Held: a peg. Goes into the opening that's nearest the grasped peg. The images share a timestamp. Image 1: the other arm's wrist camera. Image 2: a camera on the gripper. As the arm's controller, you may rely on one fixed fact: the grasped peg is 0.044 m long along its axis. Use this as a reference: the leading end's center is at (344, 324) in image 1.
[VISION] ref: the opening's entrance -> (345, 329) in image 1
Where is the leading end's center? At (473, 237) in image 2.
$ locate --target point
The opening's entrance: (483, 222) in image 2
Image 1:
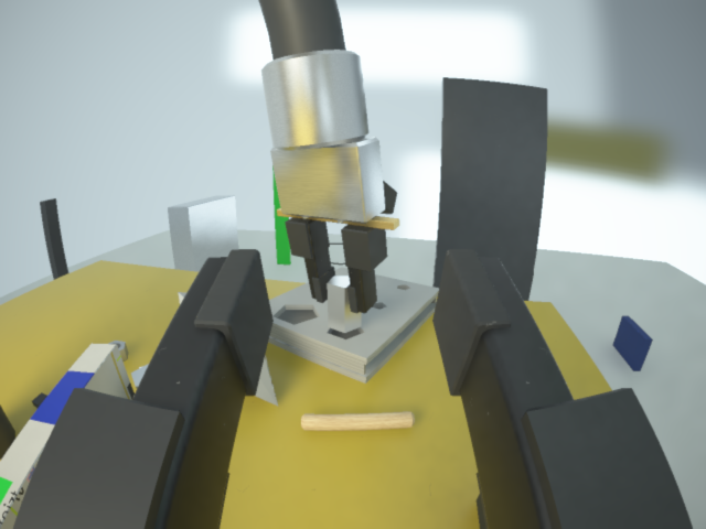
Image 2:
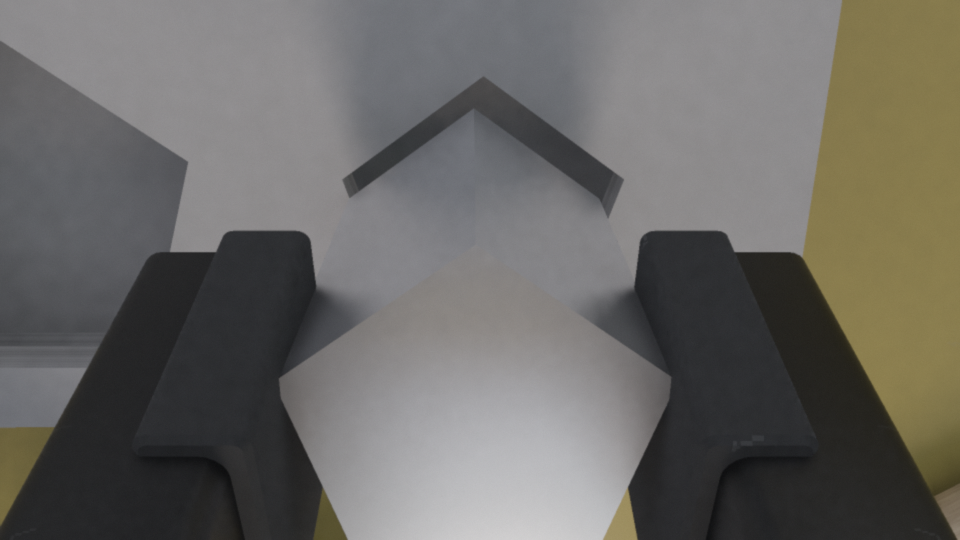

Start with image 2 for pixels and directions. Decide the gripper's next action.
It's lined up and straight, so slide it straight in.
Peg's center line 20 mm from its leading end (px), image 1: (344, 305)
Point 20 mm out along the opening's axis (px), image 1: (345, 310)
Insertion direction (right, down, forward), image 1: [-0.01, 0.95, 0.31]
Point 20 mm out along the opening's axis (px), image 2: (484, 285)
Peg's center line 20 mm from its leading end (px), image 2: (474, 306)
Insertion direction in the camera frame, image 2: [0.00, -0.39, 0.92]
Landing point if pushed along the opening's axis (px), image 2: (473, 222)
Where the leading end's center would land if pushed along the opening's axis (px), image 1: (344, 329)
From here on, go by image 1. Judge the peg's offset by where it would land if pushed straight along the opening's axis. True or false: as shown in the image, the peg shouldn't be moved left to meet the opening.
True
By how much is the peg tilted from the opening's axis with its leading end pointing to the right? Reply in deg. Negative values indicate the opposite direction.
0
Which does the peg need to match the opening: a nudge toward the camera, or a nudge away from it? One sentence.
It needs a nudge toward the camera.
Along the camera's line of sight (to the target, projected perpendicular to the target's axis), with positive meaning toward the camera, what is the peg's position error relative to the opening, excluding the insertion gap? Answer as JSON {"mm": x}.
{"mm": -1}
